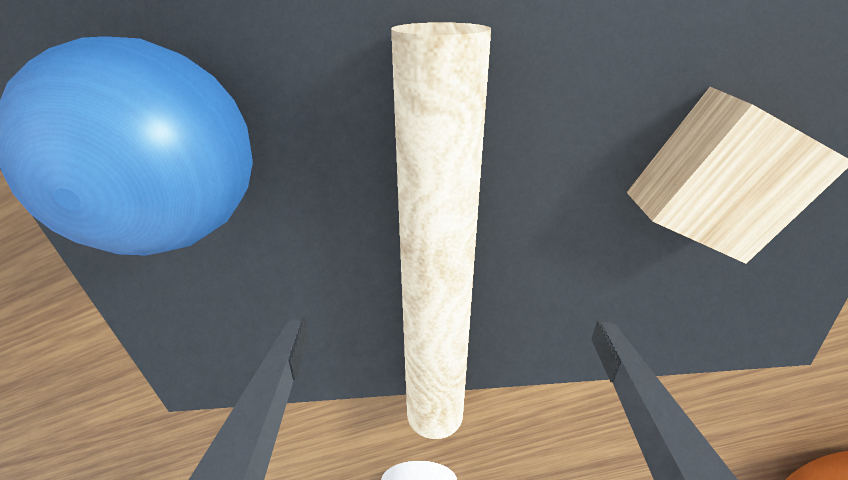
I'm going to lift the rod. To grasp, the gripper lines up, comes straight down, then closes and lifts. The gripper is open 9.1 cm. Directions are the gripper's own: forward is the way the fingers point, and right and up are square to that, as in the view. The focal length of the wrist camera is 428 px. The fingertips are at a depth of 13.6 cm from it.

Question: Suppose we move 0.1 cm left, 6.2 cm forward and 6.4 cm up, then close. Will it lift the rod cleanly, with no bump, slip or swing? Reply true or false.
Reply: true

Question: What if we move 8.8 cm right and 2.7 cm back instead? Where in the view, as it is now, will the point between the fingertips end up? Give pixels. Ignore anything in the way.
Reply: (784, 403)

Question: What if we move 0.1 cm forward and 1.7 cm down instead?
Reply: (448, 362)

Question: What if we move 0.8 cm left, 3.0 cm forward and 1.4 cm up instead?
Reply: (426, 240)

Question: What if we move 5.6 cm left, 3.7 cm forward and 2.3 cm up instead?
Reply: (293, 208)

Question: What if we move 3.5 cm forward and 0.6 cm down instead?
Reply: (445, 275)

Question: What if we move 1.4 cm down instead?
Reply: (449, 358)

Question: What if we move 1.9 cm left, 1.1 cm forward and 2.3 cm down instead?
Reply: (395, 352)

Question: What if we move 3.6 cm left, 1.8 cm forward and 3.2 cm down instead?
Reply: (353, 355)
